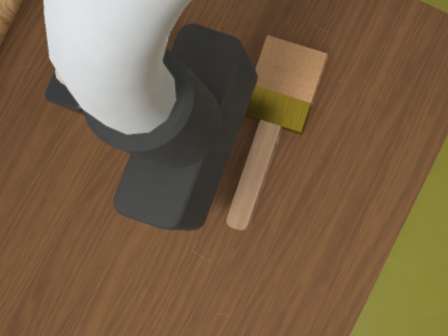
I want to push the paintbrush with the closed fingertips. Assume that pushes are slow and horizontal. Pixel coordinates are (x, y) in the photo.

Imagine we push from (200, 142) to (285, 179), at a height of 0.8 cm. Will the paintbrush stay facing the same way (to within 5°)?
No.
